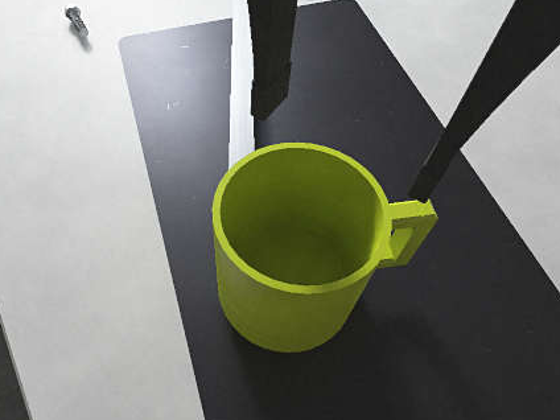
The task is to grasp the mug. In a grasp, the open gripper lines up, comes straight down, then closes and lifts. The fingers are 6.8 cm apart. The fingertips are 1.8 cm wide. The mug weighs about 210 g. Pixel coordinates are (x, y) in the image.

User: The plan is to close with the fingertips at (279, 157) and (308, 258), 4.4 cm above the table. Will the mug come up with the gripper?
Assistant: Yes
